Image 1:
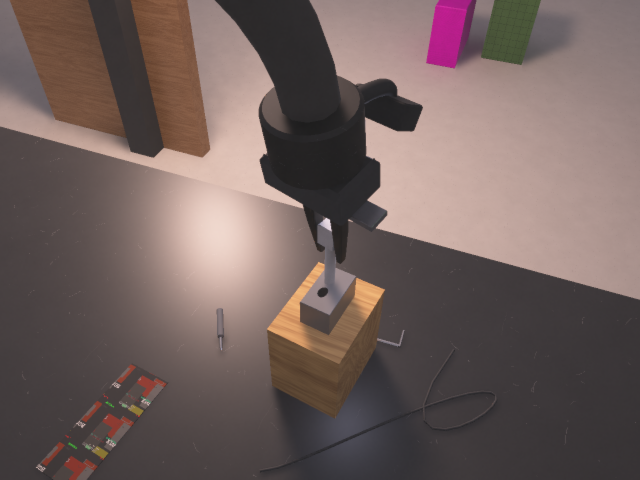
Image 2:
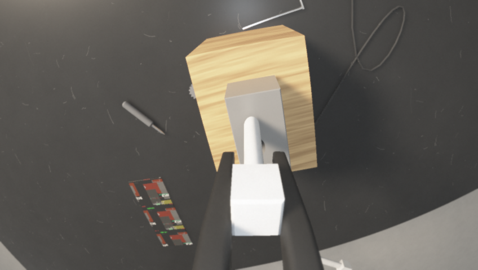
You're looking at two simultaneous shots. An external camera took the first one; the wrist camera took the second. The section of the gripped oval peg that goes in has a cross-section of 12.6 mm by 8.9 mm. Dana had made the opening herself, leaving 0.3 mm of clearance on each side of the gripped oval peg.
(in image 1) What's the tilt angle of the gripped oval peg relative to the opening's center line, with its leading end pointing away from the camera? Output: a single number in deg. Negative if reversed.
0

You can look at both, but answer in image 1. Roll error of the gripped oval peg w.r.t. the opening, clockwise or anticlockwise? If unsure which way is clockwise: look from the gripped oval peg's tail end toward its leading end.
Clockwise

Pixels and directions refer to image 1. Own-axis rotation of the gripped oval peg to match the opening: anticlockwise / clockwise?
Anticlockwise

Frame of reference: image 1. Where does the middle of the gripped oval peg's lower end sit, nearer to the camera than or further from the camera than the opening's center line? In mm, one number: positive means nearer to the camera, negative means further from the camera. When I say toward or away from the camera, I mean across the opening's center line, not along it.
-14
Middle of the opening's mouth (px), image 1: (322, 292)
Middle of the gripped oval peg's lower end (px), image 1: (329, 280)
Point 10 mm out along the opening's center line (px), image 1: (322, 285)
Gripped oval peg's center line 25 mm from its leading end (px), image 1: (330, 262)
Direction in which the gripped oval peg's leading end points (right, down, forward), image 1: [-0.01, 0.71, 0.70]
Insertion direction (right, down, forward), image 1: [-0.02, 0.71, 0.70]
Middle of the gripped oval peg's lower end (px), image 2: (251, 126)
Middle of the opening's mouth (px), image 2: (257, 147)
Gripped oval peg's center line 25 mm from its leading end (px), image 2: (252, 148)
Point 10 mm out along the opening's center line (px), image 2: (258, 155)
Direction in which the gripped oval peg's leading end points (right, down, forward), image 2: [0.00, -0.45, 0.89]
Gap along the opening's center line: 1 mm
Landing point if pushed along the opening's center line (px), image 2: (251, 125)
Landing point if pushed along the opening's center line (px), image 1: (329, 281)
